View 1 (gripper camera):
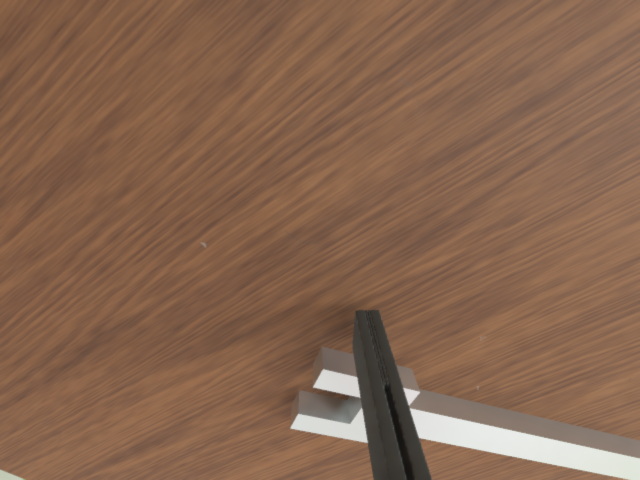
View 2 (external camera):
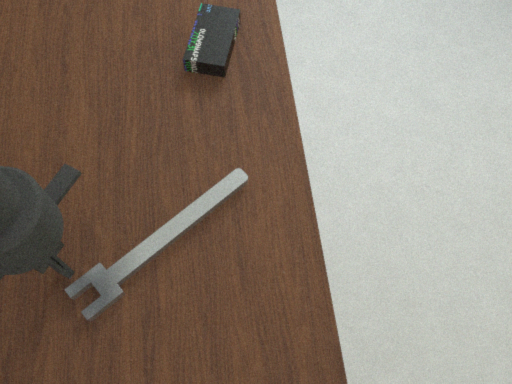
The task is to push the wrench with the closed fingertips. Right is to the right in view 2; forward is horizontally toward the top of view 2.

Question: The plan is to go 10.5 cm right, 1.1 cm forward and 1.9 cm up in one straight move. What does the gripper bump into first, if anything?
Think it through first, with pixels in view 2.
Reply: Path of the gripper's tip: (64, 271) to (172, 254)
Height above the table: 0.4 cm to 2.3 cm
After 1.5 cm, a finger hits the wrench at (83, 275).
Answer: The wrench
